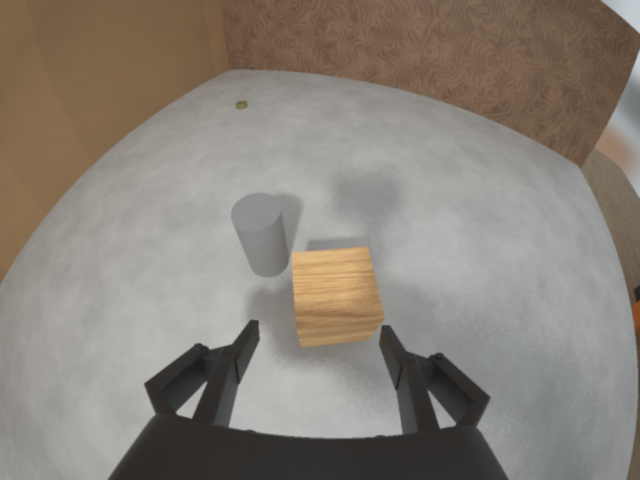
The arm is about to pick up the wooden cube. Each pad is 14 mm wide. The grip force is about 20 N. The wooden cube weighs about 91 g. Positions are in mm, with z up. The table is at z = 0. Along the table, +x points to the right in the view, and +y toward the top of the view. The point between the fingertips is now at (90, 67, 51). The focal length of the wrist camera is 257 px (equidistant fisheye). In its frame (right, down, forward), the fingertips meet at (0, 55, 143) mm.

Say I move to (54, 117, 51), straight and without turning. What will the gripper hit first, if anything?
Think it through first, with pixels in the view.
Path of the gripper's tip: (319, 334) to (266, 261)
Height above the table: 51 mm to 51 mm
After 9 mm, a finger hits the wooden cube at (371, 320).
Answer: The wooden cube

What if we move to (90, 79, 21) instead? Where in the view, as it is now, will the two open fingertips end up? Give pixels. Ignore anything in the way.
(269, 326) and (369, 330)

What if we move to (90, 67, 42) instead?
(262, 334) and (377, 338)

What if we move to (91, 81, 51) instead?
(263, 310) and (380, 314)

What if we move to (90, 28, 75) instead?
(242, 394) and (397, 400)
